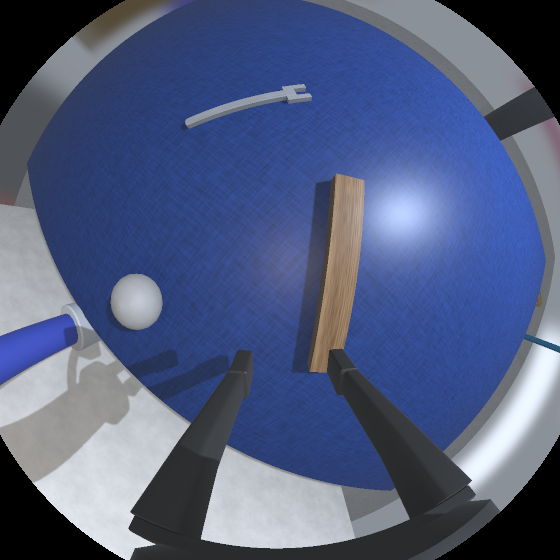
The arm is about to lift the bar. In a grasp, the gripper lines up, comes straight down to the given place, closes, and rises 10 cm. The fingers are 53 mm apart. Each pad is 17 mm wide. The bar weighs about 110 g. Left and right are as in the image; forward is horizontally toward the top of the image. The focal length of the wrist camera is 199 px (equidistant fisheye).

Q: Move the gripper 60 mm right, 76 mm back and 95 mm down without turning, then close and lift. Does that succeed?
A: No.

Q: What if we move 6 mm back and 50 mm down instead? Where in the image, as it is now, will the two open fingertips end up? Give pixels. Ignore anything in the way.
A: (259, 341) and (314, 341)

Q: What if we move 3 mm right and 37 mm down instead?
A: (261, 342) and (321, 341)

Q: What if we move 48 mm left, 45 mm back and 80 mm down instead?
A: (221, 360) and (266, 363)

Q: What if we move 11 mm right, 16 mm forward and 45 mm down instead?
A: (269, 322) and (328, 321)
